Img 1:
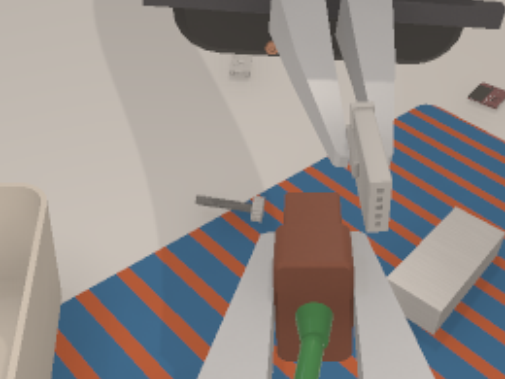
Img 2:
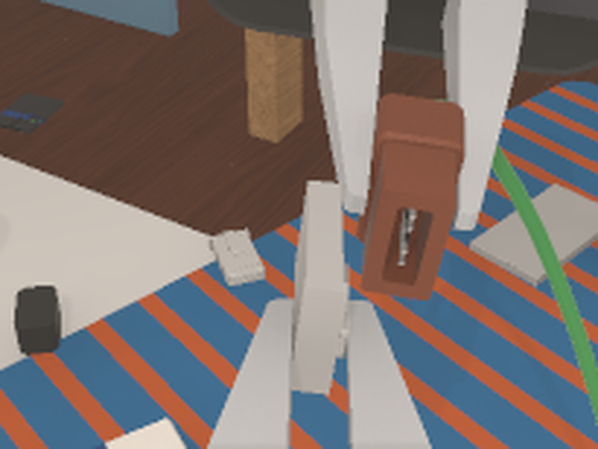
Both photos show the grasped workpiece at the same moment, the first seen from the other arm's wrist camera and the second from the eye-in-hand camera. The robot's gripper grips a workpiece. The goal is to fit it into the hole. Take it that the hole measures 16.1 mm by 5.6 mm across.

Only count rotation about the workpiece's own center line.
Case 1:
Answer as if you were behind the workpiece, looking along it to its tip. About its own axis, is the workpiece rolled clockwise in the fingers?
yes
